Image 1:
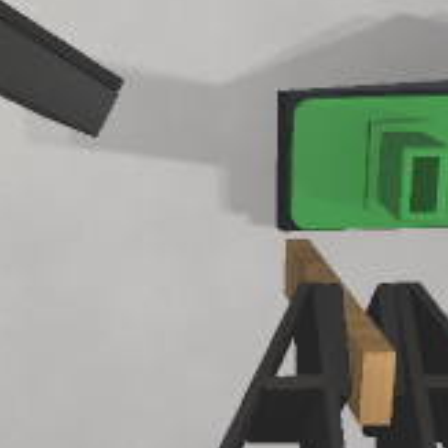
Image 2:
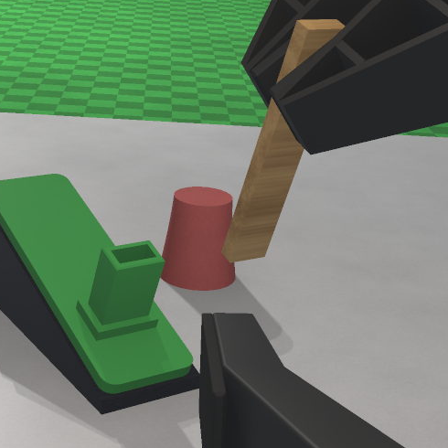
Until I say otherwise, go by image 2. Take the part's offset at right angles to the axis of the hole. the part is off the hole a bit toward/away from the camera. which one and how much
toward, 13.7 mm
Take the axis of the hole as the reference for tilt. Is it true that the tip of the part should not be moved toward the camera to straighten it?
Yes
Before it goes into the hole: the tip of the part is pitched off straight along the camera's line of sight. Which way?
Toward the lens
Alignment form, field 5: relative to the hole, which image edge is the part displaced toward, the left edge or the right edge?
Right edge
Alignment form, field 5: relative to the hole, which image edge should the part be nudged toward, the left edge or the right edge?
Left edge
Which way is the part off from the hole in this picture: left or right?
right
